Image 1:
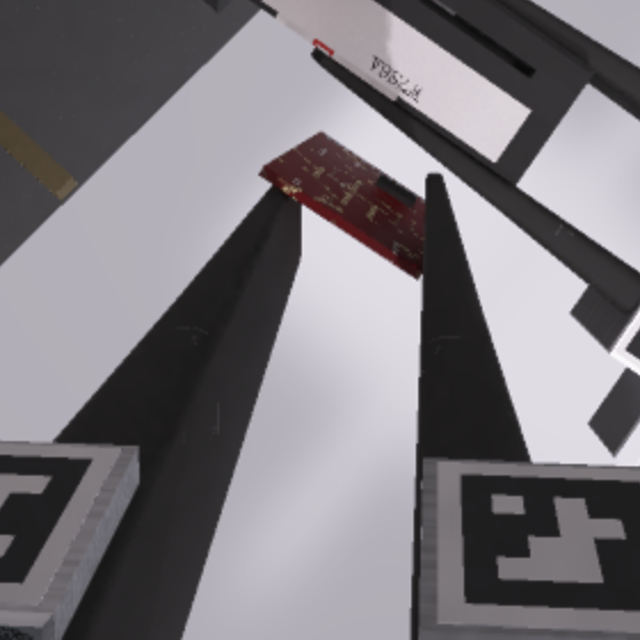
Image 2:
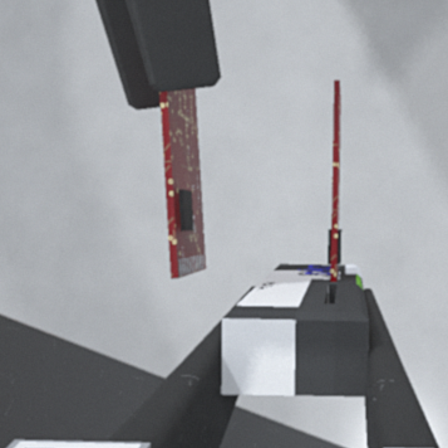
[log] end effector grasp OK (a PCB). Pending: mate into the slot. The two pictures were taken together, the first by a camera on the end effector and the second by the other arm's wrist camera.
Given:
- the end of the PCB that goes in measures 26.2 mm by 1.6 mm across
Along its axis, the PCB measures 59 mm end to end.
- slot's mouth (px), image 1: (478, 35)
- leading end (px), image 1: (375, 171)
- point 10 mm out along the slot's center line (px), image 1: (483, 33)
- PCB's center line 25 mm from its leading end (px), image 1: (363, 189)
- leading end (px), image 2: (190, 273)
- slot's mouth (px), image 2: (331, 293)
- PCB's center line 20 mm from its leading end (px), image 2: (185, 188)
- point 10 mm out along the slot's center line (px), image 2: (332, 249)
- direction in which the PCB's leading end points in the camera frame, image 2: [0.06, 1.00, 0.01]
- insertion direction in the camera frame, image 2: [-0.02, 1.00, 0.05]
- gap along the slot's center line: 0.004 m
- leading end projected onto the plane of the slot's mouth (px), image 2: (190, 289)
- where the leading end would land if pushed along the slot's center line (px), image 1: (375, 169)
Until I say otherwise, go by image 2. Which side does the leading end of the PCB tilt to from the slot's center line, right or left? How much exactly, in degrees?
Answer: 4° right
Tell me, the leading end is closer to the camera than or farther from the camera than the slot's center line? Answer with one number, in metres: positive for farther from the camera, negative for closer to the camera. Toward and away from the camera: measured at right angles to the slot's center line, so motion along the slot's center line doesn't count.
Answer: +0.007
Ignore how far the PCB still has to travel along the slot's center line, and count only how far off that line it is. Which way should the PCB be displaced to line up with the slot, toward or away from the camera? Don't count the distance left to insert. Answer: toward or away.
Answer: toward
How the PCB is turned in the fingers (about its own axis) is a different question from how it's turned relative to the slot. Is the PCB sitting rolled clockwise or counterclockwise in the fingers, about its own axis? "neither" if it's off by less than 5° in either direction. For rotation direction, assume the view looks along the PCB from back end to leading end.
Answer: clockwise
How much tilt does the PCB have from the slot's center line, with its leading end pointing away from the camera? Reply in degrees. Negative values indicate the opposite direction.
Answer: -3
